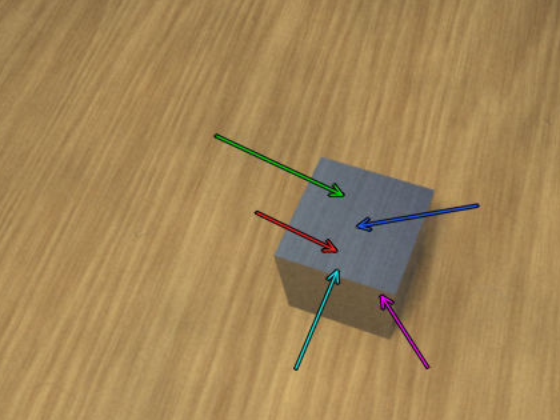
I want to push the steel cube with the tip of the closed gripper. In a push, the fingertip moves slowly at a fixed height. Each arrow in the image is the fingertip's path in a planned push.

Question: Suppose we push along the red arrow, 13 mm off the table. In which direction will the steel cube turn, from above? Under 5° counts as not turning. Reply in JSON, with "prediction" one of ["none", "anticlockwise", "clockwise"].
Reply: {"prediction": "none"}
